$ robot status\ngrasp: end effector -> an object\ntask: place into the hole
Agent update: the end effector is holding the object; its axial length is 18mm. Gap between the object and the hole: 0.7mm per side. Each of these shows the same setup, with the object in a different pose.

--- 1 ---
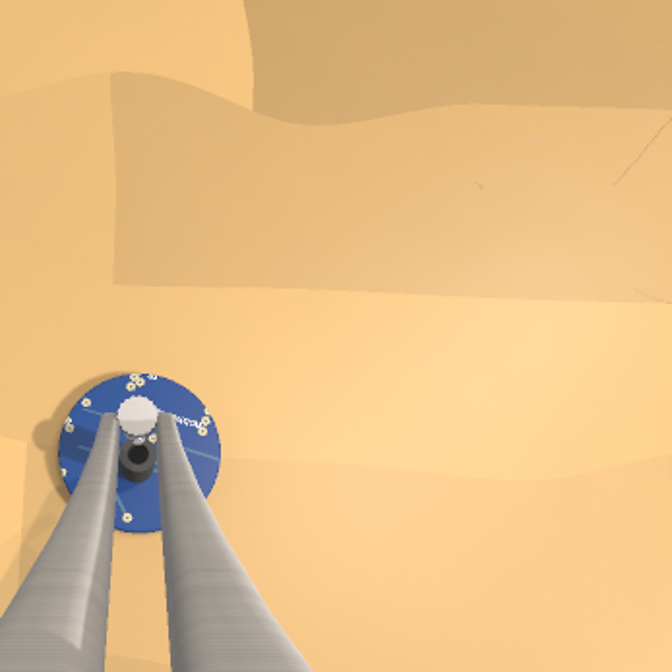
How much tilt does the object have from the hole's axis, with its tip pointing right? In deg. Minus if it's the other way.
+1
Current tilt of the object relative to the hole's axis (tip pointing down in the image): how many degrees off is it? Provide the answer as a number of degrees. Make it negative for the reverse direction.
-2
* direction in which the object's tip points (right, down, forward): [0.00, 0.26, 0.97]

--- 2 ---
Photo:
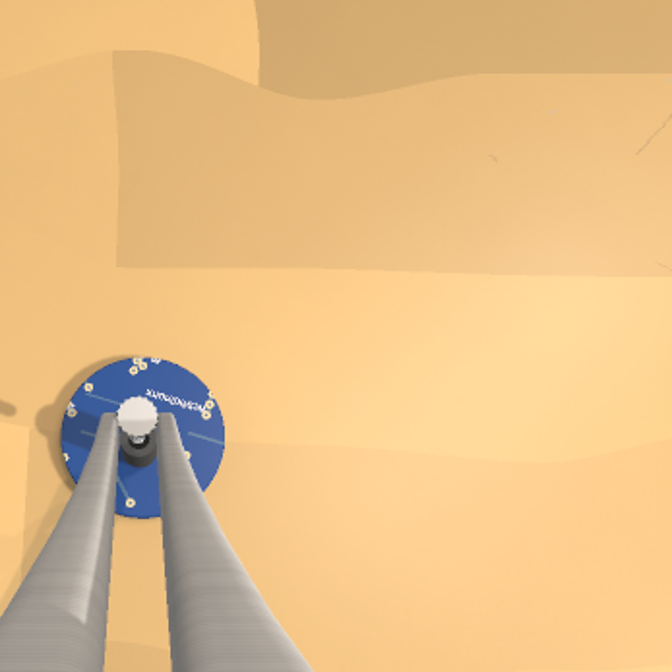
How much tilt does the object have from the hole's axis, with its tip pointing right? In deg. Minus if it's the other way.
-1
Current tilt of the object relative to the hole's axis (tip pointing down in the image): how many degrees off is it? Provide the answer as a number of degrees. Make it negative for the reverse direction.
-2
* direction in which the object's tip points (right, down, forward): [0.00, 0.24, 0.97]

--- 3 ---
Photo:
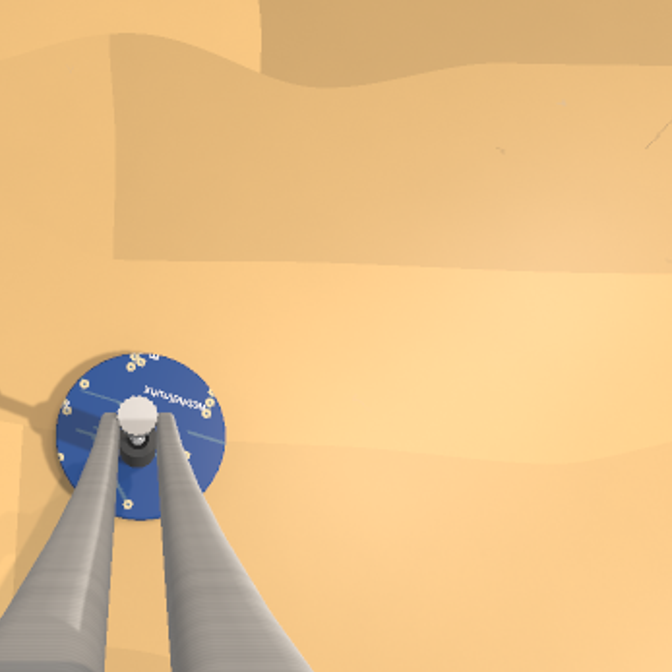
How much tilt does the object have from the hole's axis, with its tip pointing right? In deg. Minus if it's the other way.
0
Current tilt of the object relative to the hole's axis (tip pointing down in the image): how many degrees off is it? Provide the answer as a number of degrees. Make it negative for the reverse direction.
0
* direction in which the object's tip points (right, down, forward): [0.00, 0.26, 0.97]

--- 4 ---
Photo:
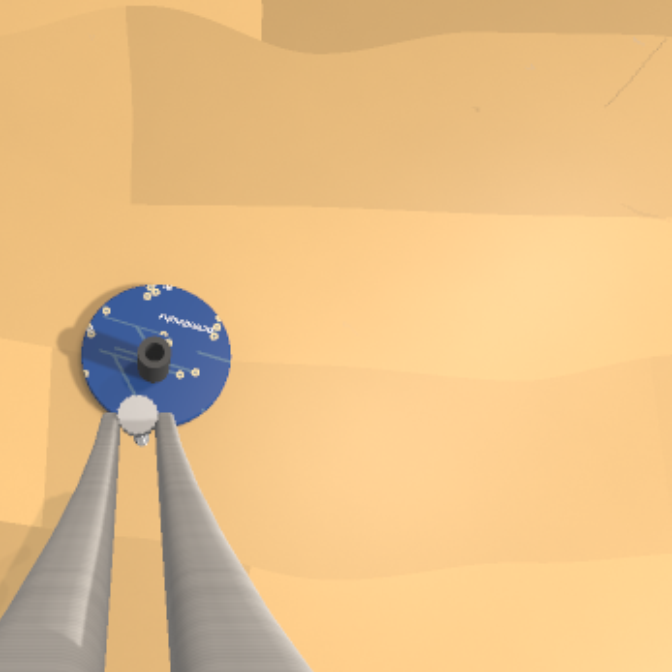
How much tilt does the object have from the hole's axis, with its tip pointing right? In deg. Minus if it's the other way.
+2
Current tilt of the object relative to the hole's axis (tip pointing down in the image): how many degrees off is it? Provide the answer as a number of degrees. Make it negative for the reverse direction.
+2
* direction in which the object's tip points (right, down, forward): [0.04, 0.29, 0.96]

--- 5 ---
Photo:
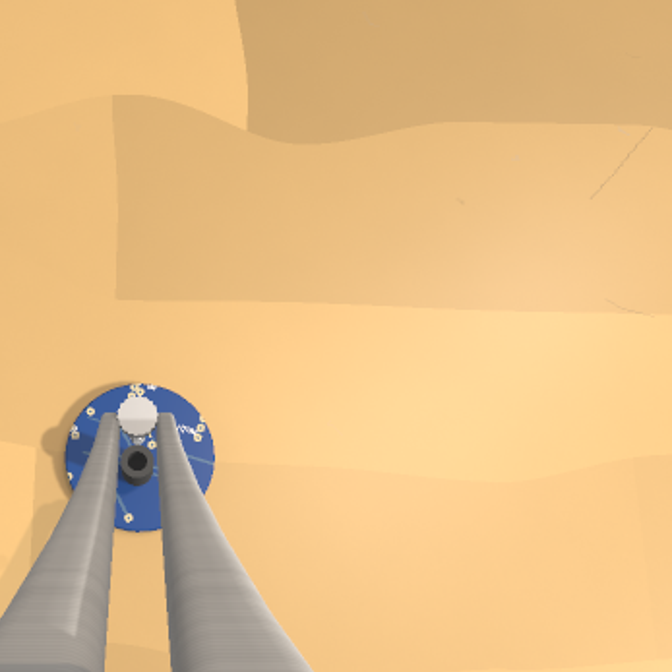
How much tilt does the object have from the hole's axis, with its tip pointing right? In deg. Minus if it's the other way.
0
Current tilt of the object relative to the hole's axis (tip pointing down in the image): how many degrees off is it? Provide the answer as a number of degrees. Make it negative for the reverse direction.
0
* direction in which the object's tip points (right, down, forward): [0.00, 0.26, 0.97]

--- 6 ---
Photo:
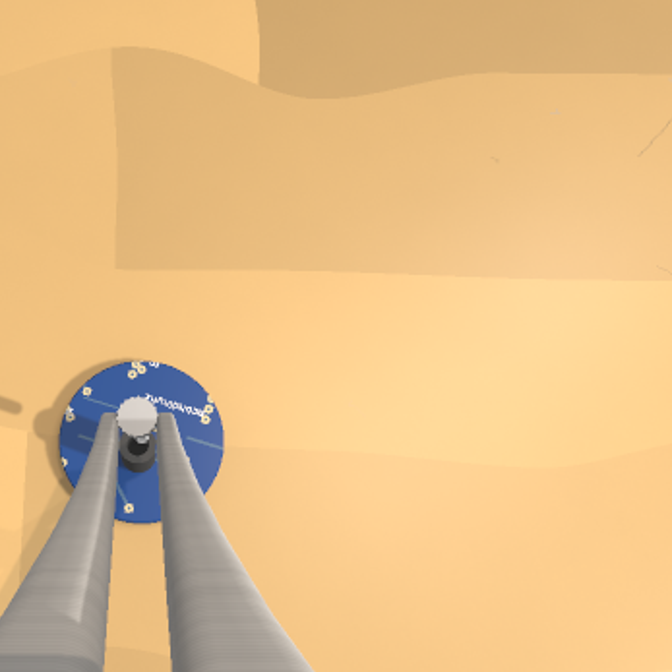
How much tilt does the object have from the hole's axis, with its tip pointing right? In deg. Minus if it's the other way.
+2
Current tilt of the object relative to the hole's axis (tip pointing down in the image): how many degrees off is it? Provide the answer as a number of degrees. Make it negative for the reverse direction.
-1
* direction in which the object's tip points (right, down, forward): [0.05, 0.24, 0.97]
